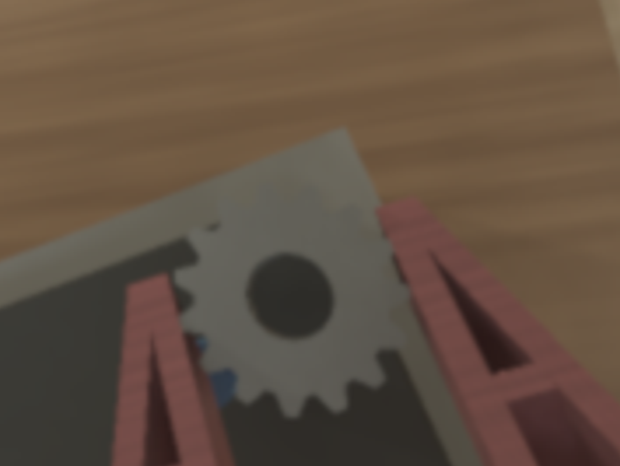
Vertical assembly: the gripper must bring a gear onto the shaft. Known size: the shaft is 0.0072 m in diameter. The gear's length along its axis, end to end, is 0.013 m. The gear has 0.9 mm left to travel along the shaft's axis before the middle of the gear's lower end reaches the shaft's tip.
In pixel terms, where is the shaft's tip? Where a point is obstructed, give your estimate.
(200, 377)

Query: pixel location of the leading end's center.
(292, 296)

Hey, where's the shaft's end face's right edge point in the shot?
(234, 377)

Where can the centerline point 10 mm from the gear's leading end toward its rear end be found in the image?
(290, 296)

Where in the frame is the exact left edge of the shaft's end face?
(166, 376)

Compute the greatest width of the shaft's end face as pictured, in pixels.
72 px

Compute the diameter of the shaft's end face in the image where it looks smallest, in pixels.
66 px

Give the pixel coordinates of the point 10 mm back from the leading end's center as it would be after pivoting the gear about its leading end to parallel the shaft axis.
(290, 296)

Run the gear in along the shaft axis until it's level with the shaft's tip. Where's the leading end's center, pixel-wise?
(292, 296)

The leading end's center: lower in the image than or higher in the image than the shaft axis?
Higher

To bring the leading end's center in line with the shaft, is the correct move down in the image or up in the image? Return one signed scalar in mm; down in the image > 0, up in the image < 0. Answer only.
8

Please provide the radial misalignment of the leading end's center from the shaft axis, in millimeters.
13 mm
